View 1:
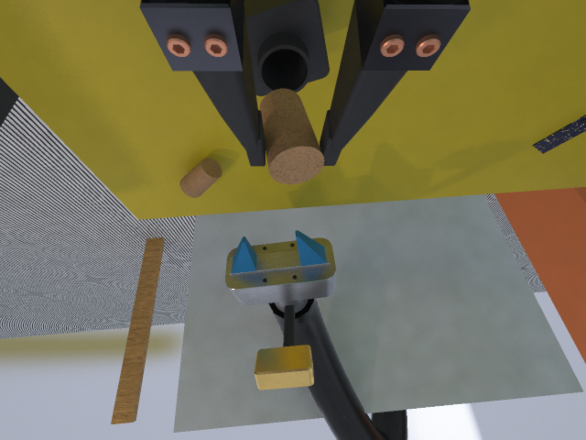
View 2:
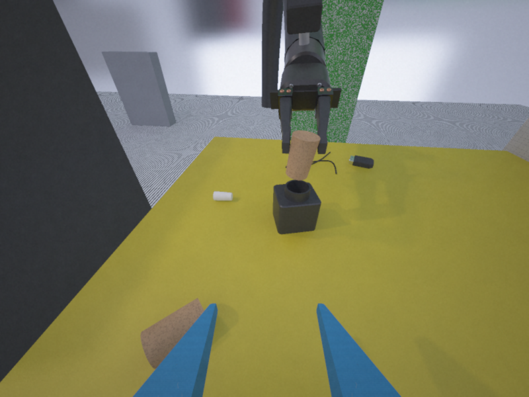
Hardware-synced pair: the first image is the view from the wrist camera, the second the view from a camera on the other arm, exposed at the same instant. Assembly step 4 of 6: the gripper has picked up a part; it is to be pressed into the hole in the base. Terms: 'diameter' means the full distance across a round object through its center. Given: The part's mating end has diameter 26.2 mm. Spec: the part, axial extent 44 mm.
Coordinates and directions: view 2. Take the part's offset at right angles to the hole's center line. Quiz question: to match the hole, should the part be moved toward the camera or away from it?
Away from it
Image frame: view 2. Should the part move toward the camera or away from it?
away
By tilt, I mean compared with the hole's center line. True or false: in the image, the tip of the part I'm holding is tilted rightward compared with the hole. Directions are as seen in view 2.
False
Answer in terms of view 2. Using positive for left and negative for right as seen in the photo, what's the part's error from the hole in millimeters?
+3.2 mm
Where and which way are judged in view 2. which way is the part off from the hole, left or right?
left
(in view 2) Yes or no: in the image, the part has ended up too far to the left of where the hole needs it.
Yes
